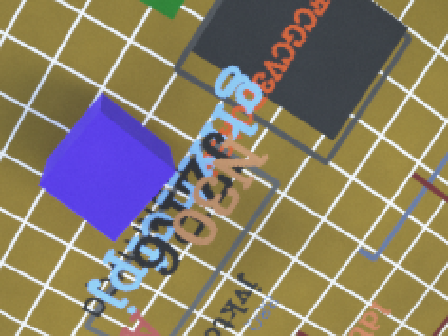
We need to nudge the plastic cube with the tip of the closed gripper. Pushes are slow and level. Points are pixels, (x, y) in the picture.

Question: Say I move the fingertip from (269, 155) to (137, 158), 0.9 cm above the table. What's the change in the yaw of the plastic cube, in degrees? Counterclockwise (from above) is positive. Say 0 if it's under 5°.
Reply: 0
